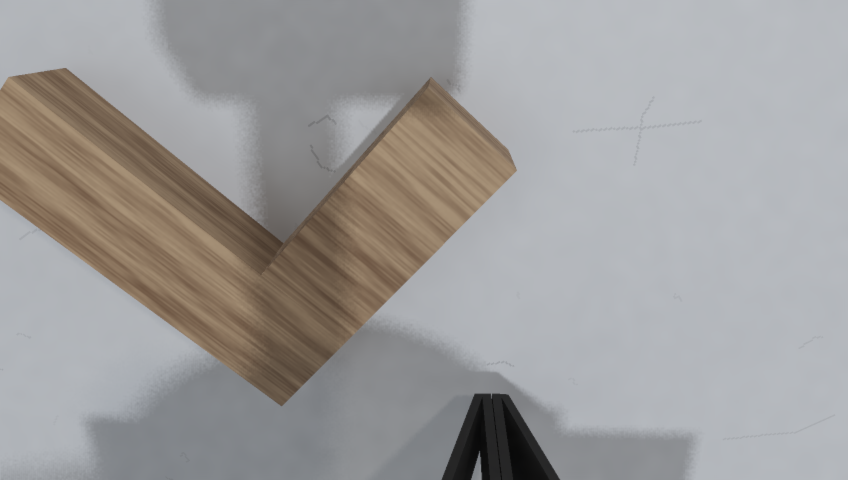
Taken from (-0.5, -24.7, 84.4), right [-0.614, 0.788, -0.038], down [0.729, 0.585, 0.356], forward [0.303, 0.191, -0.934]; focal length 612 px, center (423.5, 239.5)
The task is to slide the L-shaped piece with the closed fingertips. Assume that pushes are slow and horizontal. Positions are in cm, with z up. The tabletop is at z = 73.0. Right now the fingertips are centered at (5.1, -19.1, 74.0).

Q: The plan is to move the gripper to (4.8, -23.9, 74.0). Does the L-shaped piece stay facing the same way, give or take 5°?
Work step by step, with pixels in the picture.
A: The push goes from (490, 421) to (303, 274).
In the picture, it goes mostly left.
The center of mass is at (256, 229). Projected to the push's height, it's at (253, 233).
The push's line passes through the center of mass.
Pushing left, through the center of mass, slides it with almost no turn.
Answer: Yes.
